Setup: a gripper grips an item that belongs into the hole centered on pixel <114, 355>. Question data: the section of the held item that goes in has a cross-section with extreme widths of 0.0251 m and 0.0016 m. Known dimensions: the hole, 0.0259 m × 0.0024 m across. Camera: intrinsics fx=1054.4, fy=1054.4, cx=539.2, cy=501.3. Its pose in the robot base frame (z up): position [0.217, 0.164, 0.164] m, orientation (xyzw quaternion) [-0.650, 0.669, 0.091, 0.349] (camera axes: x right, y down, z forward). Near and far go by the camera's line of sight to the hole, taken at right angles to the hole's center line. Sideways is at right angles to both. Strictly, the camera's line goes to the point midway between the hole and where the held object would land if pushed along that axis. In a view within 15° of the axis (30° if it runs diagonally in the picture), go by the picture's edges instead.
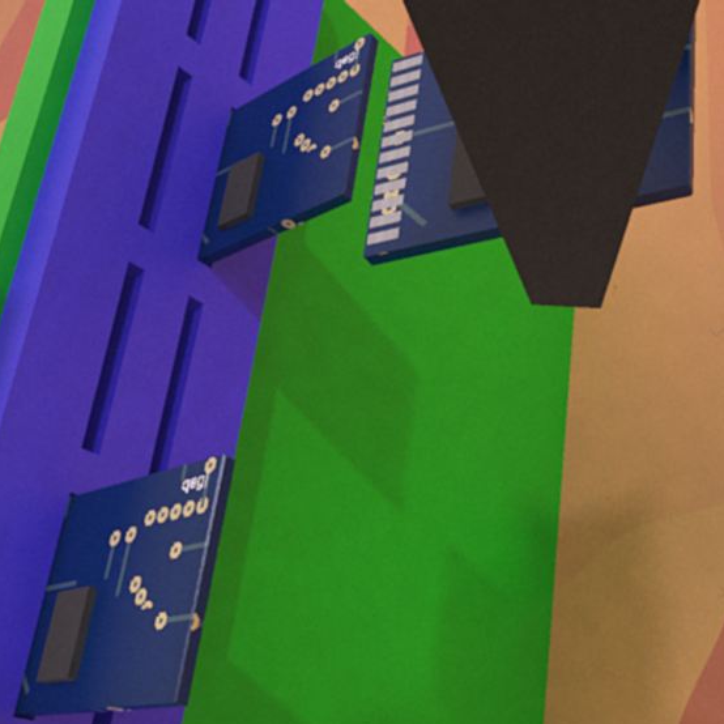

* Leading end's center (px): (381, 159)
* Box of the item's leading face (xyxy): [361, 60, 398, 266]
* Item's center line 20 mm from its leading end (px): (556, 113)
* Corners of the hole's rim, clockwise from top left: (128, 260), (145, 270), (99, 455), (81, 448)
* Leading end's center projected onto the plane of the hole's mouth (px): (139, 272)

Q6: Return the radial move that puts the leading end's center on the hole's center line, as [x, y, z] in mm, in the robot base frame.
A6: [-12.2, -0.2, 0.5]

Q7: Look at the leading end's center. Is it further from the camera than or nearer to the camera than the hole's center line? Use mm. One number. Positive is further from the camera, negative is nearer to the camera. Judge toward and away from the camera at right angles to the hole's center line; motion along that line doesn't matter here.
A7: +9.4

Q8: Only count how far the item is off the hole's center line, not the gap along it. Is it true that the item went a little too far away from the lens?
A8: Yes

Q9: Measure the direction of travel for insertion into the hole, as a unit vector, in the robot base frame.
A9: [-0.01, 1.00, 0.00]

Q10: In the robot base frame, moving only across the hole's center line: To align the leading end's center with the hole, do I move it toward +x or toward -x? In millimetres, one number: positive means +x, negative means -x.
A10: -12.2

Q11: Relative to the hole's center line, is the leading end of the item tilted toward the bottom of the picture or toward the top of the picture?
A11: Up

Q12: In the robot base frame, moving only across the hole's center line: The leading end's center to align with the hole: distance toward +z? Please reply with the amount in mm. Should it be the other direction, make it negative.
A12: +0.5

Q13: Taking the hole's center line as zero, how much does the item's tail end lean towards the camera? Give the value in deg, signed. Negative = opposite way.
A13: -8

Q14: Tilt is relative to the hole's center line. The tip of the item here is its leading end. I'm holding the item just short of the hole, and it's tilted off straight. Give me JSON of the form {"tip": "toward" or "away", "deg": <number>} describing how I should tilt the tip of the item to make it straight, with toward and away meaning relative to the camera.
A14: {"tip": "away", "deg": 8}
